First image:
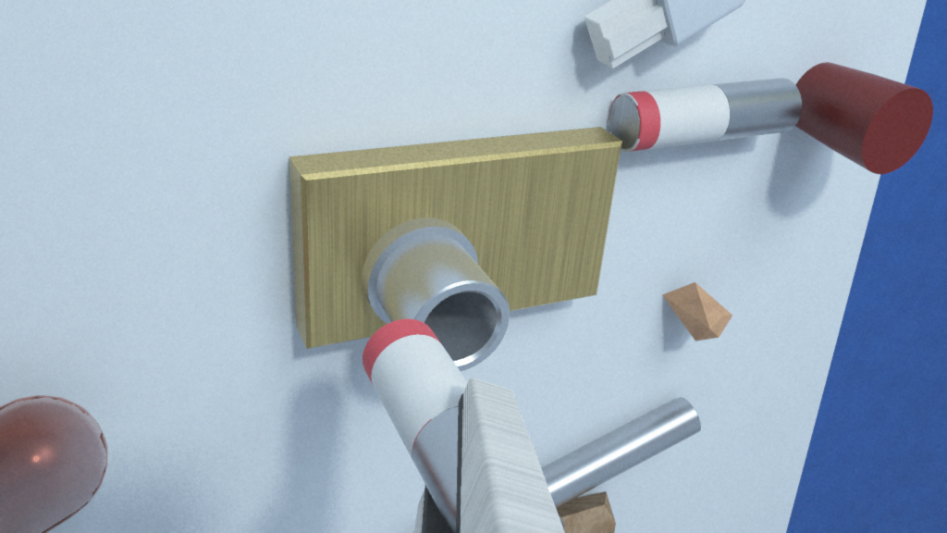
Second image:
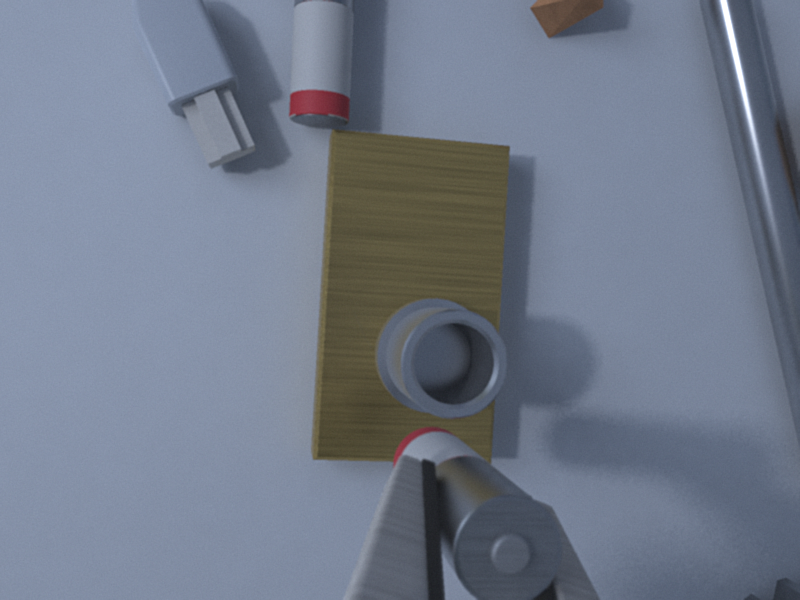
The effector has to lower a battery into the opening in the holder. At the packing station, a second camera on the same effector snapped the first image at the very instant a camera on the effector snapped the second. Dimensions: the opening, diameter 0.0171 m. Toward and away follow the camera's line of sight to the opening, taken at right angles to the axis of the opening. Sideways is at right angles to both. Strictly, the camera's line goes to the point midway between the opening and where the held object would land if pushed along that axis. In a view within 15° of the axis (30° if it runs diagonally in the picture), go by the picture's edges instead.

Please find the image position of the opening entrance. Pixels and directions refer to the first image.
(461, 329)

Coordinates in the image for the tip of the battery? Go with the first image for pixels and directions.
(398, 350)

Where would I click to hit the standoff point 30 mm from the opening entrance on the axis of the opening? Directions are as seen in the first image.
(526, 418)

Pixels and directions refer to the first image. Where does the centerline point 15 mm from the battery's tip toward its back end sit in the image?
(428, 399)

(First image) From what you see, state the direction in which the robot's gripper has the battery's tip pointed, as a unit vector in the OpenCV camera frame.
[-0.40, -0.47, 0.78]

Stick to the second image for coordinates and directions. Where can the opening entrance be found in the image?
(455, 364)

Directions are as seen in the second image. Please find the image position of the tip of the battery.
(430, 463)

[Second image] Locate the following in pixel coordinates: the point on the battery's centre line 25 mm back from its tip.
(461, 498)

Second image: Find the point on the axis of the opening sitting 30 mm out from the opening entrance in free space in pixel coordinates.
(497, 380)

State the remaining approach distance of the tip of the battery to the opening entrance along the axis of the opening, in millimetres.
12 mm

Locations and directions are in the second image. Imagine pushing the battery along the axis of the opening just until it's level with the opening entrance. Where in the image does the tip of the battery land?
(418, 450)

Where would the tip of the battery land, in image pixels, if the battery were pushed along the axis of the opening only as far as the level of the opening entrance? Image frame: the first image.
(378, 316)

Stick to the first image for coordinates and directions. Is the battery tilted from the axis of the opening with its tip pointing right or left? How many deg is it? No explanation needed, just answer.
0.0 degrees

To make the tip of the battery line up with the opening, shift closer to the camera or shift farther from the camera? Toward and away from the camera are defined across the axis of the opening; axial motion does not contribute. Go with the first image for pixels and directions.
Farther

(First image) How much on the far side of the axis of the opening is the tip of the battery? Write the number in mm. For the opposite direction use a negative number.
-15

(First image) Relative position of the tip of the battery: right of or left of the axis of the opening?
Left

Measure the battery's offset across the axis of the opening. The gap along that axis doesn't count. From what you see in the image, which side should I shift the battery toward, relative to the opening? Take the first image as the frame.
The right
